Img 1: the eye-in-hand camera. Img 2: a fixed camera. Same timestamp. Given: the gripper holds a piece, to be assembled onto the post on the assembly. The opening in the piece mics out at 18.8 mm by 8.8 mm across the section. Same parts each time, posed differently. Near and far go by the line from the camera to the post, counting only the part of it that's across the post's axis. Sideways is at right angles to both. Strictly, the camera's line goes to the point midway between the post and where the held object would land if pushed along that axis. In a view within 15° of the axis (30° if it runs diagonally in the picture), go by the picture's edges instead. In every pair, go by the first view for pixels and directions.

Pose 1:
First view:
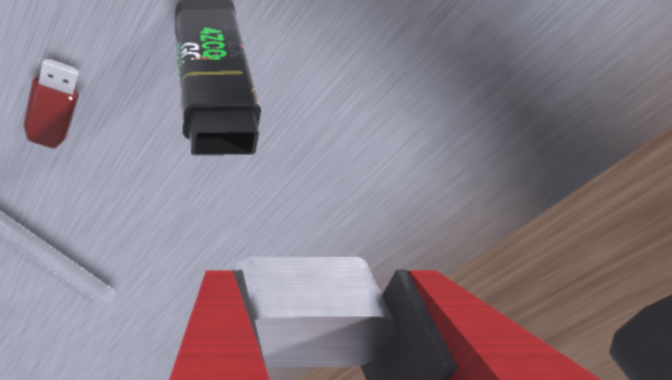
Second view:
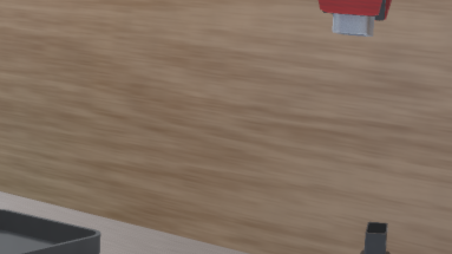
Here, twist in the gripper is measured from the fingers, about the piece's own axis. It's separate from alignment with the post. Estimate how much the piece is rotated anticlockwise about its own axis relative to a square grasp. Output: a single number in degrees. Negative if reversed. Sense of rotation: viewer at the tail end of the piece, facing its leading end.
0
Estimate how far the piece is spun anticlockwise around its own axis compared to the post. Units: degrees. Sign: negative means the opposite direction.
-3
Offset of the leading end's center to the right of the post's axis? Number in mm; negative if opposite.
8
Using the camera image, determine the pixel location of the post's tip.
(224, 143)

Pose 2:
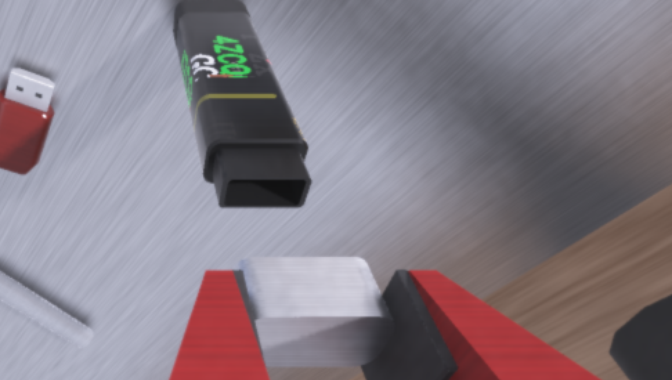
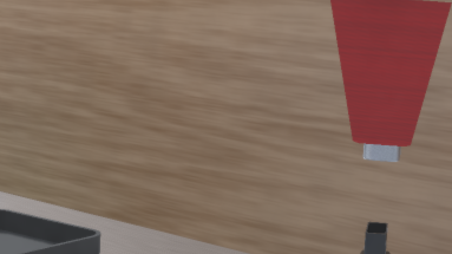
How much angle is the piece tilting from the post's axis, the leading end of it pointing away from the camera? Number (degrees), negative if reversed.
0
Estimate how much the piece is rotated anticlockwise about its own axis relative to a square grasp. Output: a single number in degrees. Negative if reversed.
0
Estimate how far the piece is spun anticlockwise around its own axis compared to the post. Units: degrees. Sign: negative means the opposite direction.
0
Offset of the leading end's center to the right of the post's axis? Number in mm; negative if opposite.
0
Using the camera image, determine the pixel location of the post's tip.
(264, 193)

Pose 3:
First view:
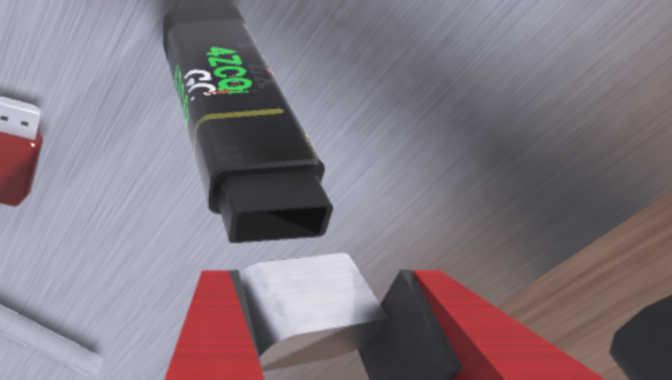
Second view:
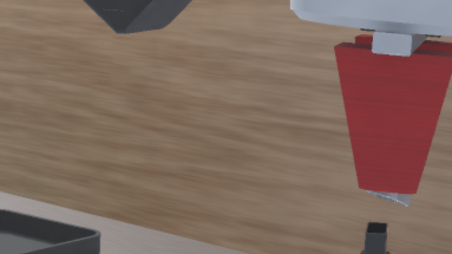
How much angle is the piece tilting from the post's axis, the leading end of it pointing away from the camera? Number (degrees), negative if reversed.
-18
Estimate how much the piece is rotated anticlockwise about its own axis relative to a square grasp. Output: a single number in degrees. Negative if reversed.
-14
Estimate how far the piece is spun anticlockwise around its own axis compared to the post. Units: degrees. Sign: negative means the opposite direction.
-16
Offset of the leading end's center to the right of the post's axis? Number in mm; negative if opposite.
-3
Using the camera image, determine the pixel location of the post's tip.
(279, 224)

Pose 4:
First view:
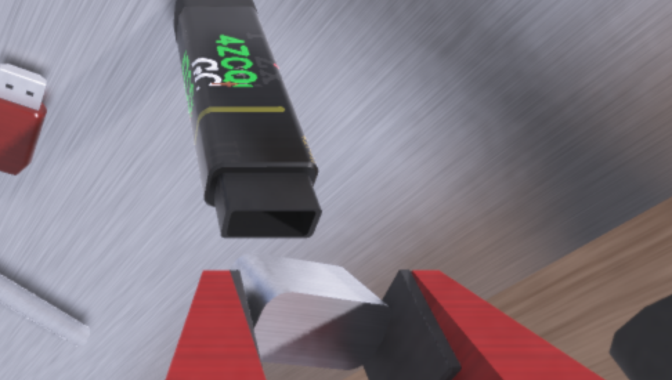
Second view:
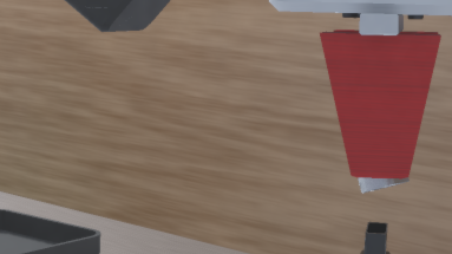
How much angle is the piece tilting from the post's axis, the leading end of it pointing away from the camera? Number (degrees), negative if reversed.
13
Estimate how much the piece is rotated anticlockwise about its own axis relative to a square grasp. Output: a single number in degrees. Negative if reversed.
-14
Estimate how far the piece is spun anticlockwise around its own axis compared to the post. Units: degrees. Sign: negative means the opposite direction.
-16
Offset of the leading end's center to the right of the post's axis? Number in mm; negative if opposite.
-1
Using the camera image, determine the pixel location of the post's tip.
(270, 223)
